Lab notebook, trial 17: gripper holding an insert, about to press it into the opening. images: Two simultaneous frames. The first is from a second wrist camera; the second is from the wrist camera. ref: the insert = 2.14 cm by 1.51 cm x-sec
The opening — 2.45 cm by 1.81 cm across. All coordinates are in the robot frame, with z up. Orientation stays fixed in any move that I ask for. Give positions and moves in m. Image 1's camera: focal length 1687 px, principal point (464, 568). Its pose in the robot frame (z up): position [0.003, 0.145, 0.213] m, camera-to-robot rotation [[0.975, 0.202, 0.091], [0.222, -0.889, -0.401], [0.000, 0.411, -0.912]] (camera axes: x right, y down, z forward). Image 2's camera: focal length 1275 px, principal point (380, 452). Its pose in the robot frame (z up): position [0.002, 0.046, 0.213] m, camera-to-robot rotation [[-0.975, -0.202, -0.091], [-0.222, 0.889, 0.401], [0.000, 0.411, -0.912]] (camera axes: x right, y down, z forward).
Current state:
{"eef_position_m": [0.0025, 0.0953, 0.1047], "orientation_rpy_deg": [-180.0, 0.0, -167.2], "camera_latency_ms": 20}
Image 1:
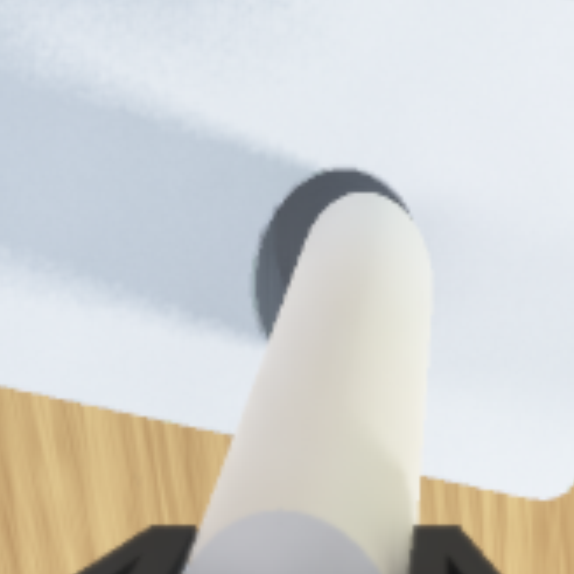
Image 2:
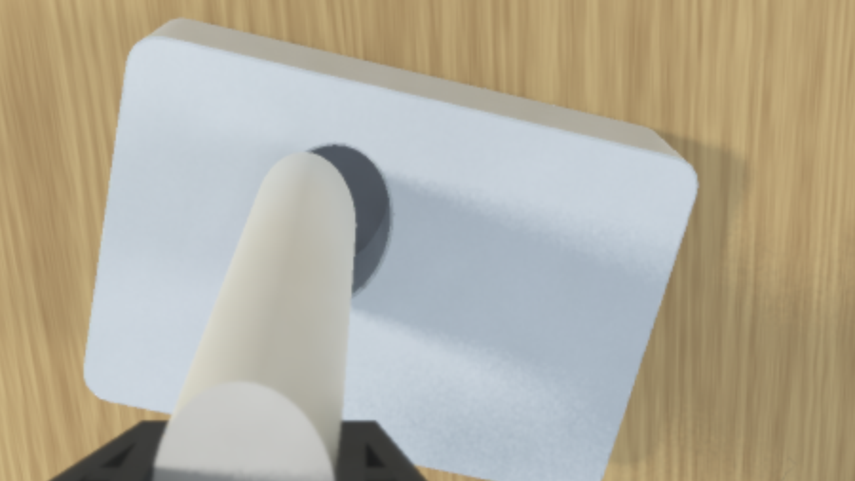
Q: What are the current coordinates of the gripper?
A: [0.0025, 0.0953, 0.1047]
